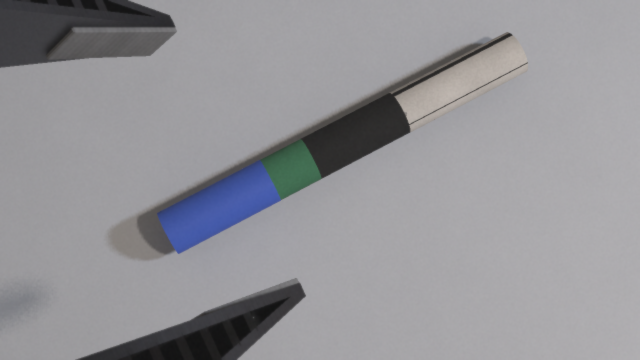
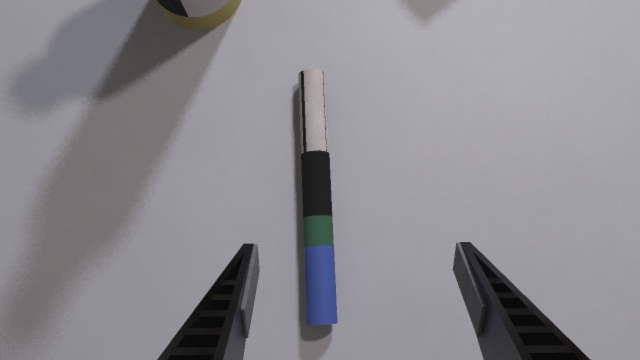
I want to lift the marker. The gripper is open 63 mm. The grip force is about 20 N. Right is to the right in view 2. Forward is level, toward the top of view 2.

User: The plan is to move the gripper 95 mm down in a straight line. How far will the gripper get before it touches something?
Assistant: All the way
